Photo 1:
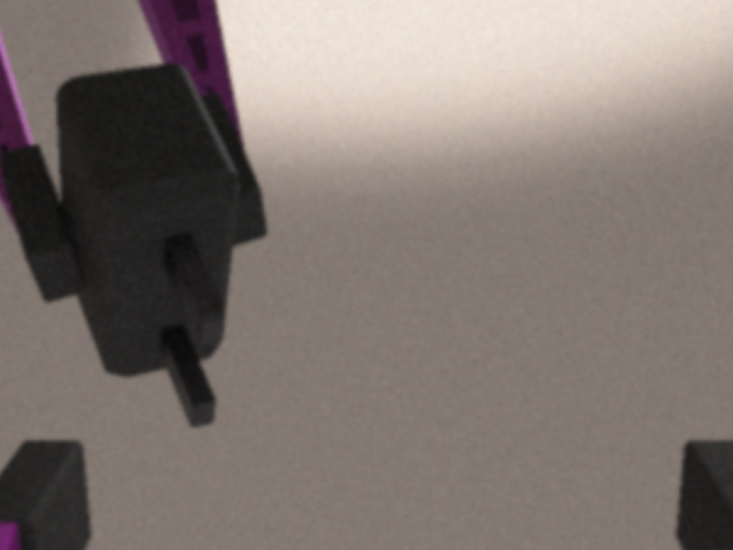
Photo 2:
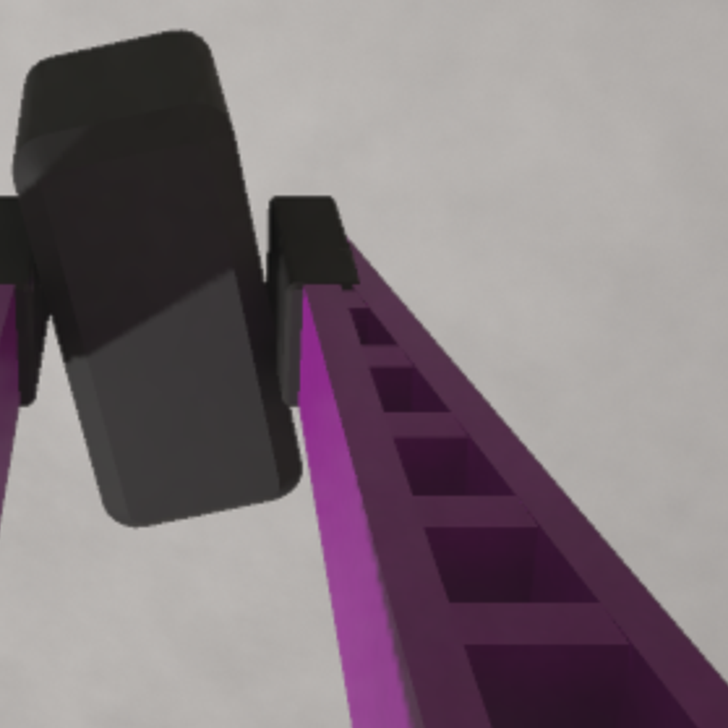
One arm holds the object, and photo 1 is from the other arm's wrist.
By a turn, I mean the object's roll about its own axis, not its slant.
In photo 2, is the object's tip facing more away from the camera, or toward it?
away
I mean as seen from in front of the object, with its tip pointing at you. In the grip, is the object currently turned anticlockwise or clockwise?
clockwise
